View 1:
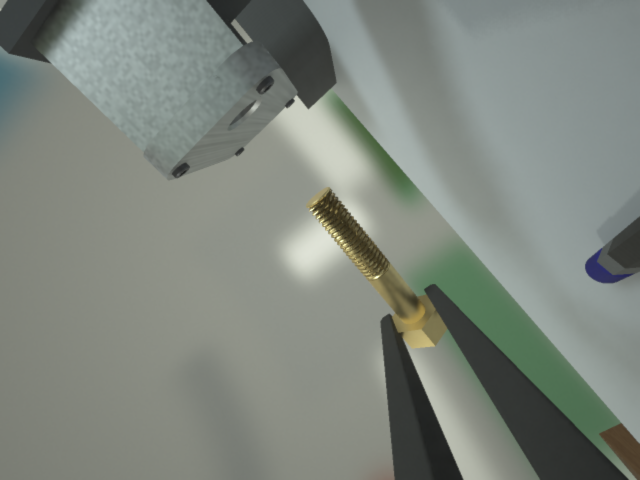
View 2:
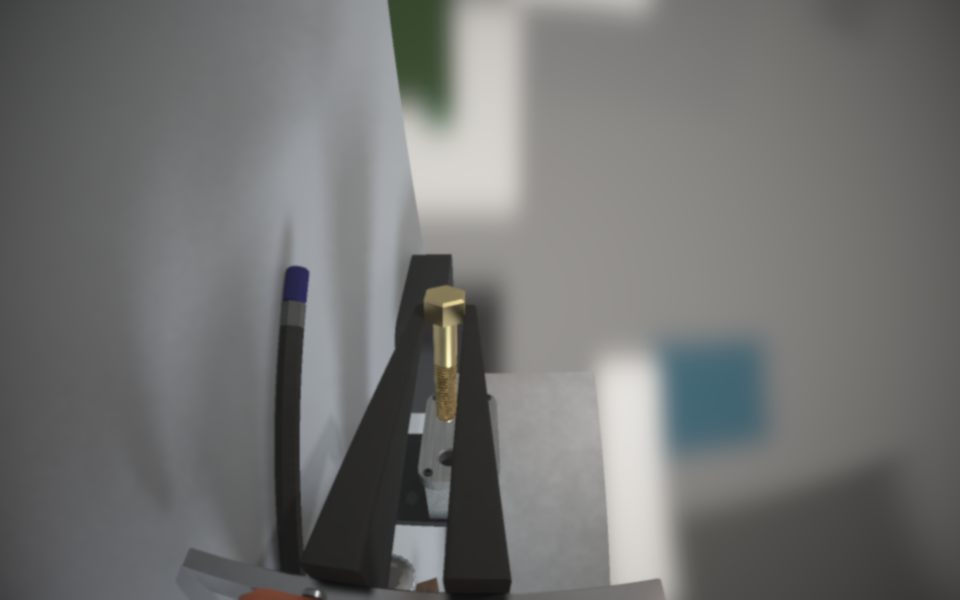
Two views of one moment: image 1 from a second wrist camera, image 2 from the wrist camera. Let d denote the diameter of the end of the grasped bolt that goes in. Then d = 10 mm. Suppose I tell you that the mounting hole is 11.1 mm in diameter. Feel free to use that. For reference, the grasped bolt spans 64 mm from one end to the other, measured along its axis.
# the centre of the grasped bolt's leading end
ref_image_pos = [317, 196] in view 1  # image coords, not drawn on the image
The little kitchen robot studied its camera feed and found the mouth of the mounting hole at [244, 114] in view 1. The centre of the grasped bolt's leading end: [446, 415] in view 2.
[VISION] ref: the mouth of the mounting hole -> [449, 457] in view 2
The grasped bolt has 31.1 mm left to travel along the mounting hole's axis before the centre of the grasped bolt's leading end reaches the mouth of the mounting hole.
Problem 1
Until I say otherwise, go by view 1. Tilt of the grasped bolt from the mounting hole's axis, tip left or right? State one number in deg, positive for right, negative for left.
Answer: 2
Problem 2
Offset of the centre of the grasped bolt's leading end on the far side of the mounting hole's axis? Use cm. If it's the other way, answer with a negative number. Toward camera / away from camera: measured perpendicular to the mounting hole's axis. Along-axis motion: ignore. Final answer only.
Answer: 0.0
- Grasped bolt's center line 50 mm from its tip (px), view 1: [405, 304]
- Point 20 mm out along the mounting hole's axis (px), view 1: [292, 169]
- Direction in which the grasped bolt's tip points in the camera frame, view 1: [-0.63, -0.73, -0.26]
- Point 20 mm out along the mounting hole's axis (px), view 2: [447, 430]
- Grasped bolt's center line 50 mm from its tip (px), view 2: [445, 325]
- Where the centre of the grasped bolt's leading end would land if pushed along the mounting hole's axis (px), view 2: [449, 457]
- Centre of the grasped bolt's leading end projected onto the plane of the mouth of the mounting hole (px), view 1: [245, 114]
